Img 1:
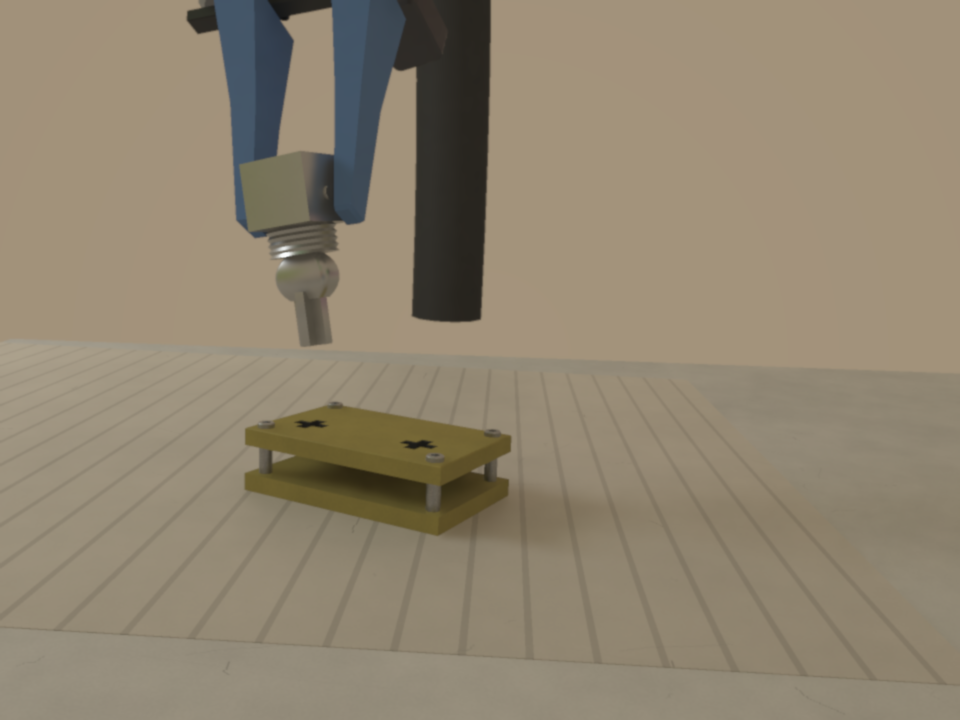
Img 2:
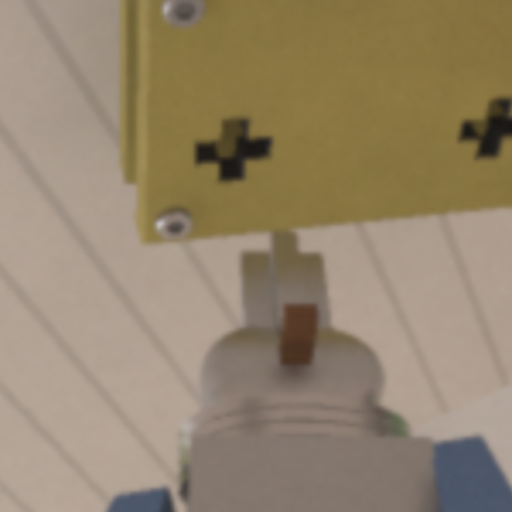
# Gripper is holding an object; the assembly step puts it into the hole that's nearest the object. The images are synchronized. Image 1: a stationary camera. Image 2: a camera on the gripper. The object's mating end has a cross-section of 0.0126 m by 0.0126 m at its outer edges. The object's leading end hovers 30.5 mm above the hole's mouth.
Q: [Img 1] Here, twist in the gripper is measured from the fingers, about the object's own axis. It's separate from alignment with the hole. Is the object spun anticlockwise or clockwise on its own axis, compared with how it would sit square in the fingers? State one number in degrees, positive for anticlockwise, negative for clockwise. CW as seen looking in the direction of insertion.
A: -15
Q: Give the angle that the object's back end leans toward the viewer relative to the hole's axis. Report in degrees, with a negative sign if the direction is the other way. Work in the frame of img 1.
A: -7
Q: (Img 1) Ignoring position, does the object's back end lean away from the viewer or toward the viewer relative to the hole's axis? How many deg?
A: Away, 7°
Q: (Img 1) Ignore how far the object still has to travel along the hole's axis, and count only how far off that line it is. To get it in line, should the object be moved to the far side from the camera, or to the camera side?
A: To the camera side, 1.8 mm.
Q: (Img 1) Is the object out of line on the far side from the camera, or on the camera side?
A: On the far side from the camera, 1.8 mm.
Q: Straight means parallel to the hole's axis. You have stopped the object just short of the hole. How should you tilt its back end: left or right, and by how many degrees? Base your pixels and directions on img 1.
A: Right, 9°
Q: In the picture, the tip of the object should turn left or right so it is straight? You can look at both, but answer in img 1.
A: left
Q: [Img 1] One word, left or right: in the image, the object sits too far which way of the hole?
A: right
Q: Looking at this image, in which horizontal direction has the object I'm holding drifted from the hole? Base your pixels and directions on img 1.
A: To the right.
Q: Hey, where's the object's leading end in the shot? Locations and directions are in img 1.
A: [316, 345]
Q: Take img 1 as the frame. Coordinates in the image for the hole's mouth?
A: [311, 424]
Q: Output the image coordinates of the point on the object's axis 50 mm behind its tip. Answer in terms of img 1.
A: [298, 213]
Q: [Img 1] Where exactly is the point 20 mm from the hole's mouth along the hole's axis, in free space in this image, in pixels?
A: [312, 373]
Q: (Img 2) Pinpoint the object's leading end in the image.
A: [280, 260]
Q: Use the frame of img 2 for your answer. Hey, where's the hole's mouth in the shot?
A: [233, 150]
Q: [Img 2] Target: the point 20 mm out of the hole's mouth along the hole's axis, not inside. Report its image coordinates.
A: [262, 226]
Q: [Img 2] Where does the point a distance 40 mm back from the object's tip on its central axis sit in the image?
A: [298, 467]
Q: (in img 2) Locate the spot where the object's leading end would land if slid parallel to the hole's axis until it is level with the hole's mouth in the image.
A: [234, 140]
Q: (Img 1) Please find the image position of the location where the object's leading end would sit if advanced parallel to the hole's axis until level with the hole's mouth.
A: [314, 422]
